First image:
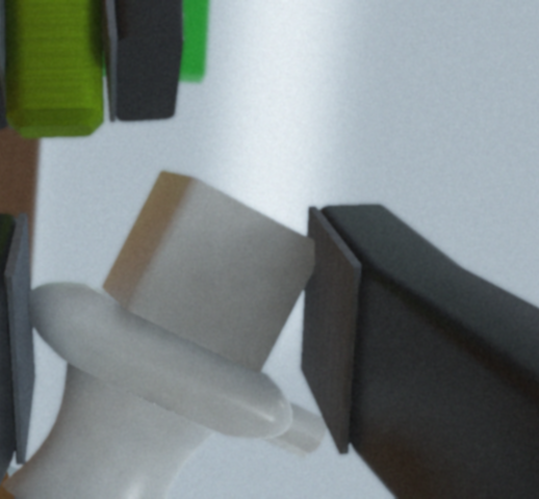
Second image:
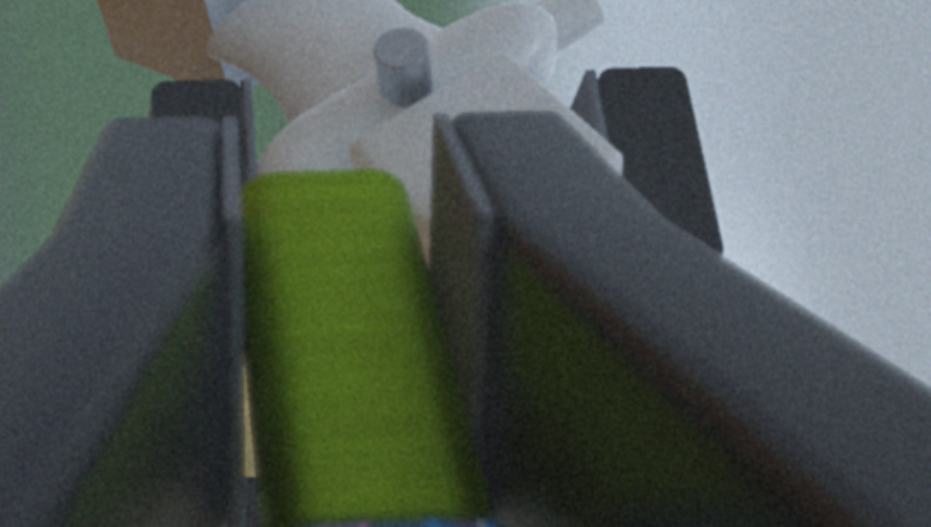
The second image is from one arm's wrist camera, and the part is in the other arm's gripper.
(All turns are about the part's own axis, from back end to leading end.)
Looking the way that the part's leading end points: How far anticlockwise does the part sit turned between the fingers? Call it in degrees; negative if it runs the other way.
-12
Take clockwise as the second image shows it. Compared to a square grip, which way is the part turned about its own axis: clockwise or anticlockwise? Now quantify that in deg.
Anticlockwise, 12°
